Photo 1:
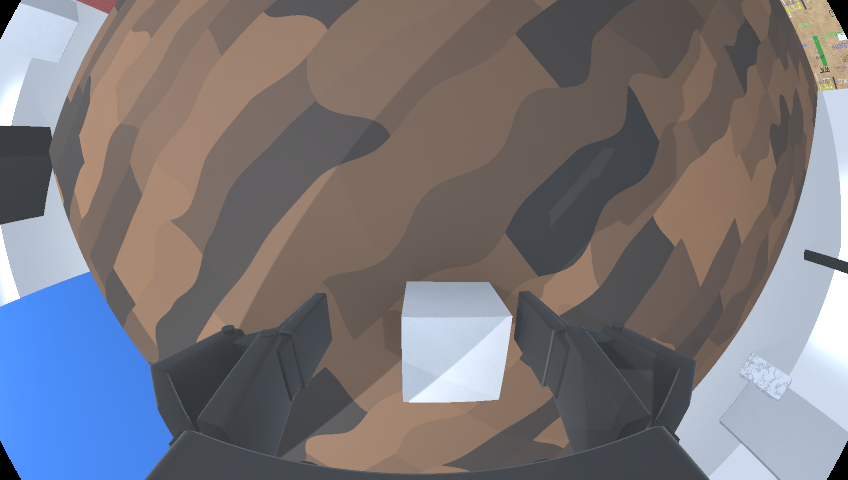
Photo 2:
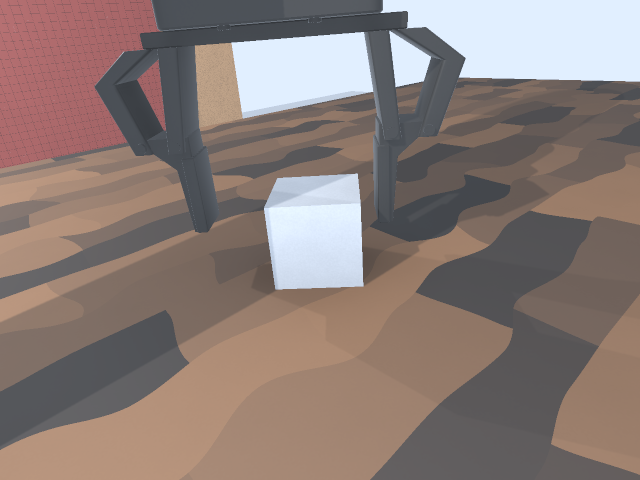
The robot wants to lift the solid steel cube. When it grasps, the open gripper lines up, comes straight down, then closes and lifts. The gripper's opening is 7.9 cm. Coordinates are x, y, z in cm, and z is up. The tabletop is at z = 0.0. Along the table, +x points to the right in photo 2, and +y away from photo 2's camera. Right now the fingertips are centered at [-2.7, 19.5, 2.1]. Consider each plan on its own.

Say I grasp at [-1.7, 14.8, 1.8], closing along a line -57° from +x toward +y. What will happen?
A finger hits the solid steel cube on the way in.

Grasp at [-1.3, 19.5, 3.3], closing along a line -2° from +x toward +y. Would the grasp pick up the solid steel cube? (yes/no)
yes

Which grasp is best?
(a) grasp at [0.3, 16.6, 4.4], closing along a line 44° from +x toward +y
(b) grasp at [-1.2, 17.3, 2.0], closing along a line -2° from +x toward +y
(b)

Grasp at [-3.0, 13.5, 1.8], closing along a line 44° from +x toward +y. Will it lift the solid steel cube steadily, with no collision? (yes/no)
no

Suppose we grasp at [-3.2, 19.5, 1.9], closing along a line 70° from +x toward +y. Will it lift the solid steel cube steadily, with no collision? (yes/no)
yes

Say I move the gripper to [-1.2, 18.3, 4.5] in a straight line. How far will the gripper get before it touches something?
All the way
